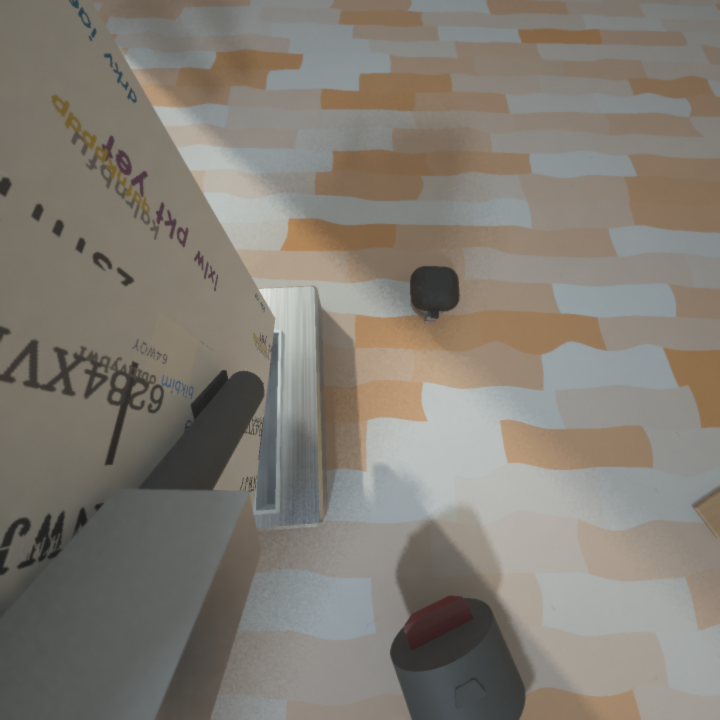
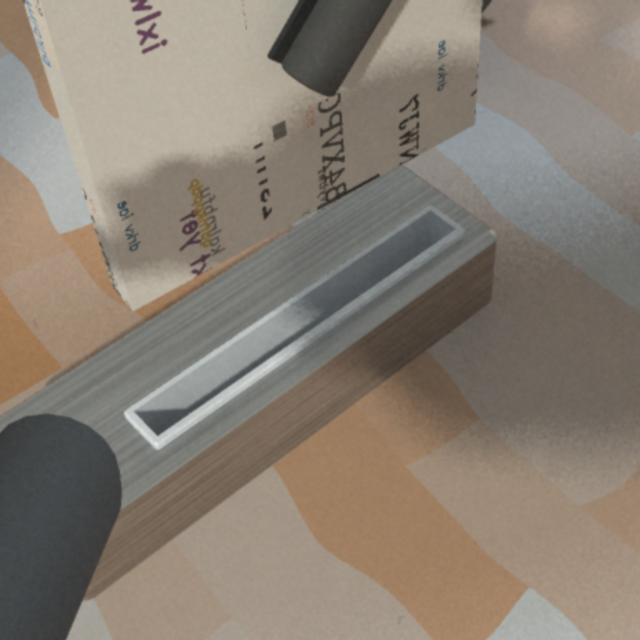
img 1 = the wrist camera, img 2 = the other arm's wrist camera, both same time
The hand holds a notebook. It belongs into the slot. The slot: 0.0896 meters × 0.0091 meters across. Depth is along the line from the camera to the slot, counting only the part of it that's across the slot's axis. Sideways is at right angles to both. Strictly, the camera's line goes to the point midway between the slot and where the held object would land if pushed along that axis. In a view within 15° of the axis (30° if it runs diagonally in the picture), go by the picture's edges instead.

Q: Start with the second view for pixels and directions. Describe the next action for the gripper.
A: Turn the notebook 5° counterclockwise, as seen from its rear end. Shift the notebook 3 mm left and 6 mm toward the camera. Then push it straight in.
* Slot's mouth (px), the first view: (268, 413)
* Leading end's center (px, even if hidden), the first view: (255, 416)
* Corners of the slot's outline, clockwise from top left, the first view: (262, 333), (278, 332), (275, 509), (255, 510)
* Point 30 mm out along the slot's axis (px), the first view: (248, 403)
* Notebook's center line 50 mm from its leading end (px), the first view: (191, 390)
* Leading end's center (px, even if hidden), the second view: (305, 204)
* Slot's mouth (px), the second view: (304, 314)
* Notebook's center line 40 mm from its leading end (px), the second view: (289, 48)
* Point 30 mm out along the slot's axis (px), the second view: (293, 221)
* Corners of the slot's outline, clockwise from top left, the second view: (133, 411), (430, 210), (456, 228), (157, 436)
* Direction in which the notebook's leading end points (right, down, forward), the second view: [0.01, 0.61, 0.79]
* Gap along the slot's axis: 29 mm
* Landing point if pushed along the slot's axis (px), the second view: (314, 295)
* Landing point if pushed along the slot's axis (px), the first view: (273, 423)
